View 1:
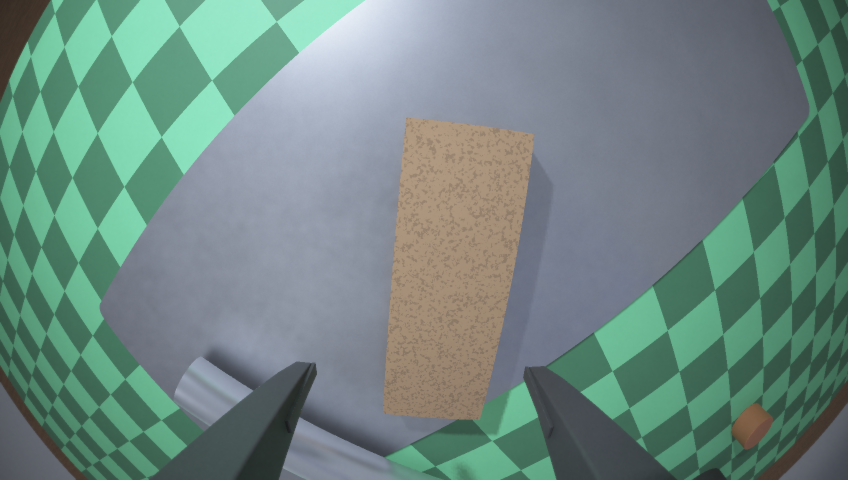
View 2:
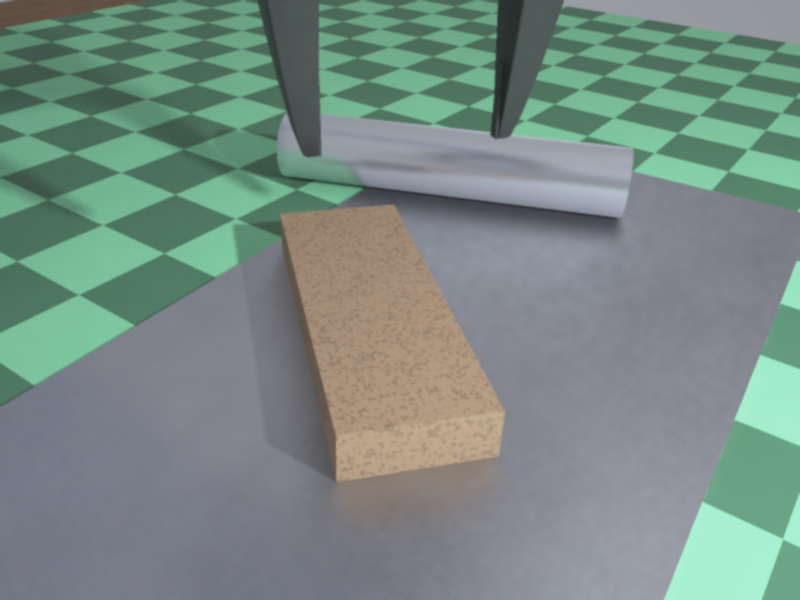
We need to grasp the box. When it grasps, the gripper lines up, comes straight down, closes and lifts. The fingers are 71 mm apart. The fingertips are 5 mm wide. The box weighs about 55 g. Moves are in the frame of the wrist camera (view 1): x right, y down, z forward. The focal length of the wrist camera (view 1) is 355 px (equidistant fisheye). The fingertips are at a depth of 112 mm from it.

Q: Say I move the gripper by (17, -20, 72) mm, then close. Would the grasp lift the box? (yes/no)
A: yes

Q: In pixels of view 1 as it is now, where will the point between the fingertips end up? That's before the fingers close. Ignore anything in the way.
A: (453, 287)

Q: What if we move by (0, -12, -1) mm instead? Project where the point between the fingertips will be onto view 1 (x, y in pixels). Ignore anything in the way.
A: (420, 341)

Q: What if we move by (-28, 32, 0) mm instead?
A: (345, 448)

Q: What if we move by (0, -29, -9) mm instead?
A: (419, 293)

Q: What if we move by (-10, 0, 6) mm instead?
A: (391, 366)
